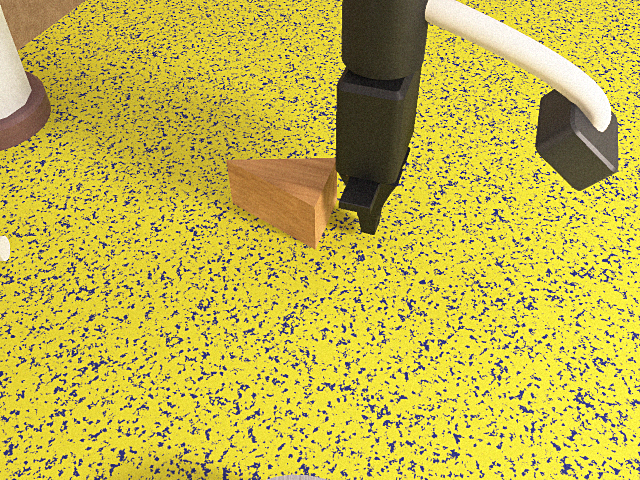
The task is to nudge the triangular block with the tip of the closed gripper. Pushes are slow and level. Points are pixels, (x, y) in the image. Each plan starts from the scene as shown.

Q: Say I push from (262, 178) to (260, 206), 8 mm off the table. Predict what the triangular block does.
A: It slides, and turns counterclockwise by about 40° (seen from above).

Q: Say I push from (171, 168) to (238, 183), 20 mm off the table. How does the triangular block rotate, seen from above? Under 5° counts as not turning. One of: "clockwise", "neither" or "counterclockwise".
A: neither

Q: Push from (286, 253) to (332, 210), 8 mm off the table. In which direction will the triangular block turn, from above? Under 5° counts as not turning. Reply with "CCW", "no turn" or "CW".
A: CCW

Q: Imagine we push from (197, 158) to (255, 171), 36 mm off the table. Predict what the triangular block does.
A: It slides along with almost no turn.

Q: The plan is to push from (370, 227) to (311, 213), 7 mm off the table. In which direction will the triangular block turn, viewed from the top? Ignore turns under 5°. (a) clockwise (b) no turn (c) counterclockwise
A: b

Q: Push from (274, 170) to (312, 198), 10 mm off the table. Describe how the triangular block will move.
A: It slides, and turns clockwise by about 20° (seen from above).

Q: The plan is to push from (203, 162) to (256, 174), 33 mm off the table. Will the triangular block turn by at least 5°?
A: No

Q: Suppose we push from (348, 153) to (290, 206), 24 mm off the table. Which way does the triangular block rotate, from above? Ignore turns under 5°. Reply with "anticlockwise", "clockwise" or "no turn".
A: clockwise

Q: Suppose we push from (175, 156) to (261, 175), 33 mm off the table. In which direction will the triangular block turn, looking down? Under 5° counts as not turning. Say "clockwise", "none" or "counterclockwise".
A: none

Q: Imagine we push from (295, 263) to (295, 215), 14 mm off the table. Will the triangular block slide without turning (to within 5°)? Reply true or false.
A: false

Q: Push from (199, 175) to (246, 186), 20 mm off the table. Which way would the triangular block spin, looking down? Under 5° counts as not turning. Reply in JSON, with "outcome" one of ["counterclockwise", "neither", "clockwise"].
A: {"outcome": "neither"}
